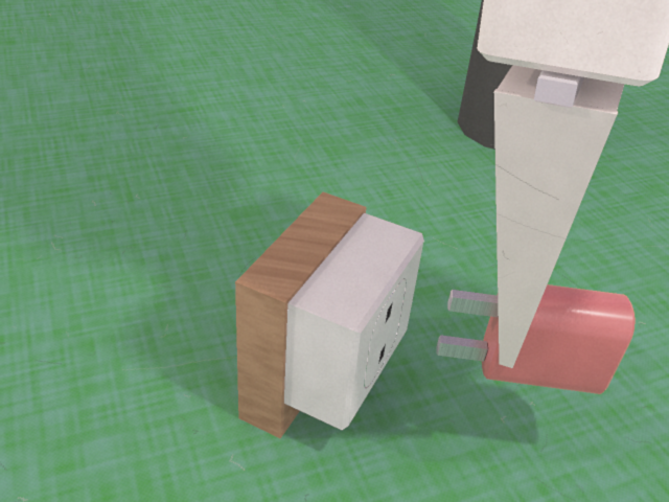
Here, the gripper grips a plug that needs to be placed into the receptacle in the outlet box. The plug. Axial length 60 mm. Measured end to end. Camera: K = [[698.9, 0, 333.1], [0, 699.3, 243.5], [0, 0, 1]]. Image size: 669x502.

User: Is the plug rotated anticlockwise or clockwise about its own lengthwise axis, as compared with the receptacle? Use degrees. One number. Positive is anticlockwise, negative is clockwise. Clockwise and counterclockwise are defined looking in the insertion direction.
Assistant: -1

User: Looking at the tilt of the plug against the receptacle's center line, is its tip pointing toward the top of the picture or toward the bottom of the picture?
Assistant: Down

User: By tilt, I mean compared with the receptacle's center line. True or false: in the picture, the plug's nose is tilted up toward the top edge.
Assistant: False

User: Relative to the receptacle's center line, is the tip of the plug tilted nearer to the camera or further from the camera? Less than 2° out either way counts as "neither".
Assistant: Nearer

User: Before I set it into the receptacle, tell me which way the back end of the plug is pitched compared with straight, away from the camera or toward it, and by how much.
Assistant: Away from the camera by 16°

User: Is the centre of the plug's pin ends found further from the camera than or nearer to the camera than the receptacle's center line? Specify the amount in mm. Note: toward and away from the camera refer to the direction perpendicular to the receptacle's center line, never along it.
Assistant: 10.4 mm nearer

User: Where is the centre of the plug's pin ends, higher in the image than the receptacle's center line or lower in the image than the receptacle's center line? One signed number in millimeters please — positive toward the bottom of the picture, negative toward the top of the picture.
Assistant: -11.4

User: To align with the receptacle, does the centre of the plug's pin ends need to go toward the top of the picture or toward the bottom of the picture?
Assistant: Down
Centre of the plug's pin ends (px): (443, 323)
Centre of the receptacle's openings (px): (385, 333)
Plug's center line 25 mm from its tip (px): (514, 332)
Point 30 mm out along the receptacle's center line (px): (461, 364)
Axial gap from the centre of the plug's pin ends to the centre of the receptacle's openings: 20.1 mm
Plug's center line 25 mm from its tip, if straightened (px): (512, 350)
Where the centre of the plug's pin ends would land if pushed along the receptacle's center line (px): (391, 302)
